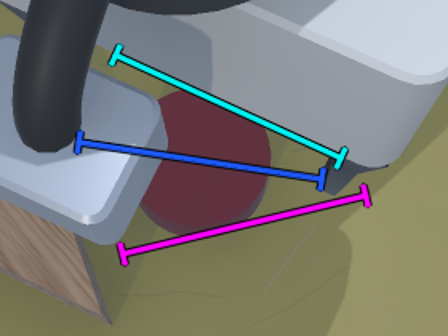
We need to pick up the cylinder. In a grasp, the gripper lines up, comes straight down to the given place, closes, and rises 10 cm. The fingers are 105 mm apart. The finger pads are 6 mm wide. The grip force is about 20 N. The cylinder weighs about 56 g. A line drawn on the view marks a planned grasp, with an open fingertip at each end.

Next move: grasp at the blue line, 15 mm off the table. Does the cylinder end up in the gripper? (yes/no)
yes
